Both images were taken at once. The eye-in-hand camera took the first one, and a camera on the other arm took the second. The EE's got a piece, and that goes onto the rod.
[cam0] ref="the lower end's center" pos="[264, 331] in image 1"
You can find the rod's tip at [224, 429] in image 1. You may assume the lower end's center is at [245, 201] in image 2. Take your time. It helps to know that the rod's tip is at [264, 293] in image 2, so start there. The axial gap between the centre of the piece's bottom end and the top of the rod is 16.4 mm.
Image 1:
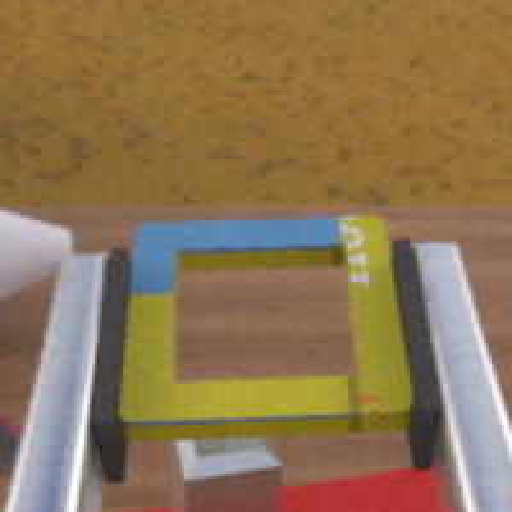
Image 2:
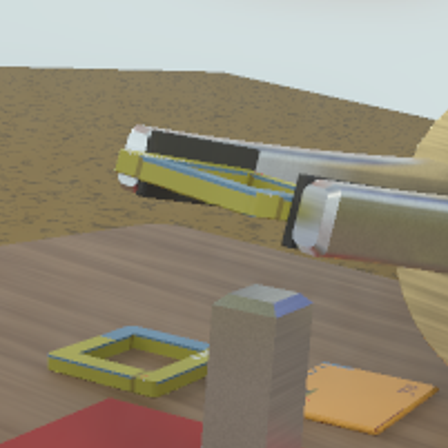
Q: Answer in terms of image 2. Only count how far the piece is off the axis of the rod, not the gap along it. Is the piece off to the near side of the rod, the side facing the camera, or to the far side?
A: far

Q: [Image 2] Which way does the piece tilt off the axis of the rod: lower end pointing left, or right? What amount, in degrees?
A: left, 10 degrees

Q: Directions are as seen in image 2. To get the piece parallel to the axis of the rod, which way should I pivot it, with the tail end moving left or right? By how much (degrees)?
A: left, 10 degrees

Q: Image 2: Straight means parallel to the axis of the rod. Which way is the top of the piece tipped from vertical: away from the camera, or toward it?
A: away

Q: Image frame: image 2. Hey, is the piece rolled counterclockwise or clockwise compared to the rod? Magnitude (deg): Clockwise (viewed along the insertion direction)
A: clockwise, 12 degrees

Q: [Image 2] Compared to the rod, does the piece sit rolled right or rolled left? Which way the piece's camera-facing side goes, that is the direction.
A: left

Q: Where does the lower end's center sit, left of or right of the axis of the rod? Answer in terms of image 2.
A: left

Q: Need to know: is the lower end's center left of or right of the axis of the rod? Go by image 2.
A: left
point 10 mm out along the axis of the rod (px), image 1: [225, 374]
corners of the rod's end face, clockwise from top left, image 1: [184, 412], [249, 402], [265, 447], [197, 457]
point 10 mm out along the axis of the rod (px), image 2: [268, 239]
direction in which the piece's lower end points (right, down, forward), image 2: [-0.24, 0.97, -0.05]
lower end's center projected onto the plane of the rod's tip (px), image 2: [238, 288]
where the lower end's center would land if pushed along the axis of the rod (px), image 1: [260, 422]
